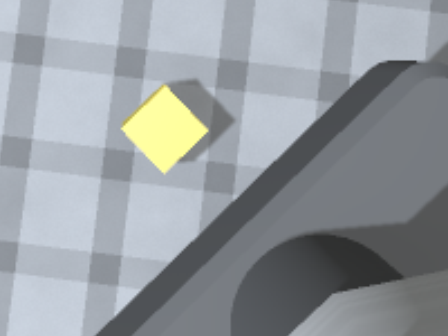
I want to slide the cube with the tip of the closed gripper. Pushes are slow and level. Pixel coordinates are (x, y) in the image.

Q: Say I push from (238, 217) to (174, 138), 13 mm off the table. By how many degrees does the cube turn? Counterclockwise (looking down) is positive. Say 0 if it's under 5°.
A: 0
